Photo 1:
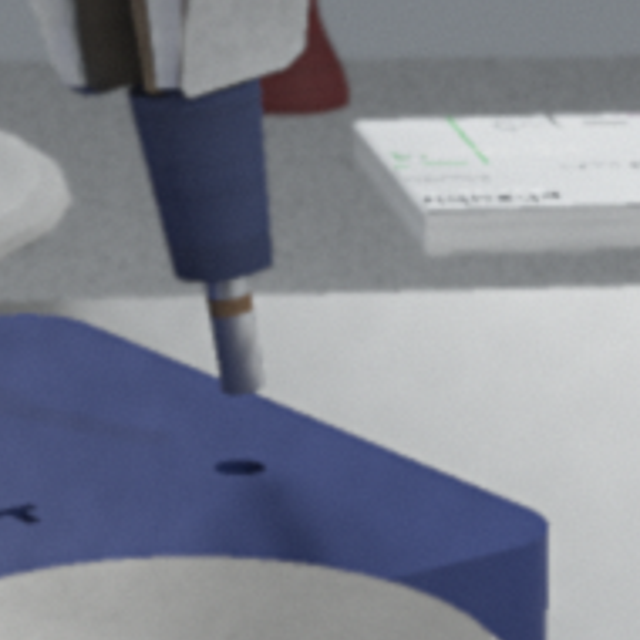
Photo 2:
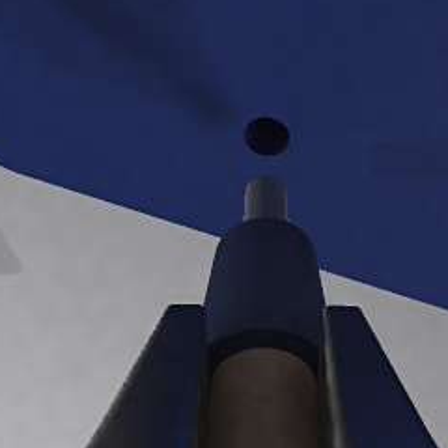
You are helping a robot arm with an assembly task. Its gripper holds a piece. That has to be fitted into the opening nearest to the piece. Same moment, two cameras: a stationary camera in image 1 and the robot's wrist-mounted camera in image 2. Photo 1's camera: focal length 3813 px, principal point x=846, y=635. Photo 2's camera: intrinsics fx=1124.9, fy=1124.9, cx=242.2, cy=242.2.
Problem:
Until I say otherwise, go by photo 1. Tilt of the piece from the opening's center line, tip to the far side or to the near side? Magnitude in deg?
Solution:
Near side, 1°
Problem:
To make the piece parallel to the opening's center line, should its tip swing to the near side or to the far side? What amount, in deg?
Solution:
Far side, 1°
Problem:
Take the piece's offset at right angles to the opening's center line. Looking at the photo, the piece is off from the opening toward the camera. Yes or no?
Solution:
No
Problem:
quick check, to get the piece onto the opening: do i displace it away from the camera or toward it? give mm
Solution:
toward the camera, 1.8 mm
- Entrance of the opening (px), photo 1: x=239, y=467
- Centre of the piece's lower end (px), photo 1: x=244, y=388
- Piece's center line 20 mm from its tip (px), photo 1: x=204, y=149
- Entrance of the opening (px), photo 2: x=266, y=136
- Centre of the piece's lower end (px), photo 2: x=266, y=192
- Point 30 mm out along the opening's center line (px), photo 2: x=206, y=372
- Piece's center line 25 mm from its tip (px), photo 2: x=263, y=385
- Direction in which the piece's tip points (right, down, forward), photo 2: [0.02, -0.56, 0.83]
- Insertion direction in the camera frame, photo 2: [0.15, -0.62, 0.77]
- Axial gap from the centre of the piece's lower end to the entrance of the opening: 6.1 mm
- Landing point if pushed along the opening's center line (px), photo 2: x=275, y=153
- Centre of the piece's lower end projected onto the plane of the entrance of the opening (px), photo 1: x=245, y=460
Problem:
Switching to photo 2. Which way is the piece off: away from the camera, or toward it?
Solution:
away
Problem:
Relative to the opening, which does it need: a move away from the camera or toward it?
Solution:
toward
